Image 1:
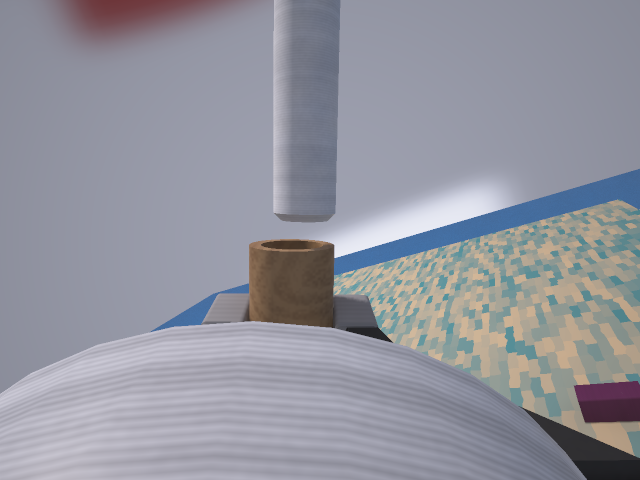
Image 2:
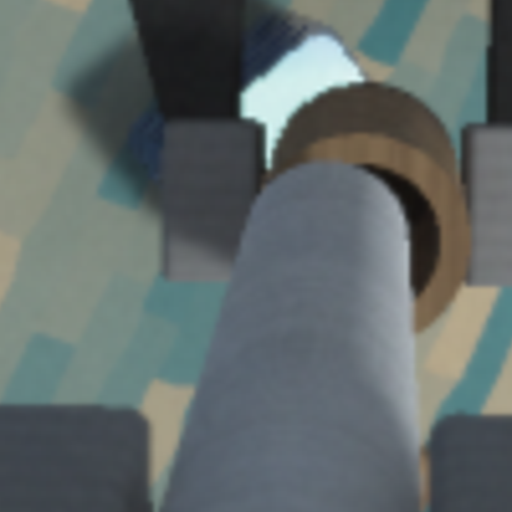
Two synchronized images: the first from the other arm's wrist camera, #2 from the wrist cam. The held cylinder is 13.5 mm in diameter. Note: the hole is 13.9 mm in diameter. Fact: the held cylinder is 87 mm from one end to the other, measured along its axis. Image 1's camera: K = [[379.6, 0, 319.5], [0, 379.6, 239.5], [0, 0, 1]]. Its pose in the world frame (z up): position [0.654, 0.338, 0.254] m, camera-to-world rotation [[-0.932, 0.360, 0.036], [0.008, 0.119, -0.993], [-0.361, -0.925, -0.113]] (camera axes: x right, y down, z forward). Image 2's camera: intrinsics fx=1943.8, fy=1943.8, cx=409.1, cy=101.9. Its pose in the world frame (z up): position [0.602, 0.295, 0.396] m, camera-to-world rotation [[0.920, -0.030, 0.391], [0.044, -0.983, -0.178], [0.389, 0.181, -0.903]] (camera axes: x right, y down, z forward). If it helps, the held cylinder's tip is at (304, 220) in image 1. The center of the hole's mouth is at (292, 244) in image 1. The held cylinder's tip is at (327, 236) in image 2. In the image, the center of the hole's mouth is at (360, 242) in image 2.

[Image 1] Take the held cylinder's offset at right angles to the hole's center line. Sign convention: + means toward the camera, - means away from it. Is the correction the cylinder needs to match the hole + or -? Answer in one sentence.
The correction is -.
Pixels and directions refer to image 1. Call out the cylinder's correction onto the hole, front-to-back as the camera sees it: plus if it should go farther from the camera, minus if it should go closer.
+2 mm
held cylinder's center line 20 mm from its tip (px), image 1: (305, 125)
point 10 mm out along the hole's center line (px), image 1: (292, 199)
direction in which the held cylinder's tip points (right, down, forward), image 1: [-0.02, 0.99, 0.13]
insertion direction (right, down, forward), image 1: [-0.02, 0.99, 0.13]
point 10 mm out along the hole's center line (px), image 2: (359, 271)
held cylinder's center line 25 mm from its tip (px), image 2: (317, 318)
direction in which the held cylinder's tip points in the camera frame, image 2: [-0.01, -0.17, 0.99]
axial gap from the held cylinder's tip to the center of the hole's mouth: 0.006 m
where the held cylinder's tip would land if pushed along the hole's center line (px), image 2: (329, 220)
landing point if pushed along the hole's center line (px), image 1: (304, 246)
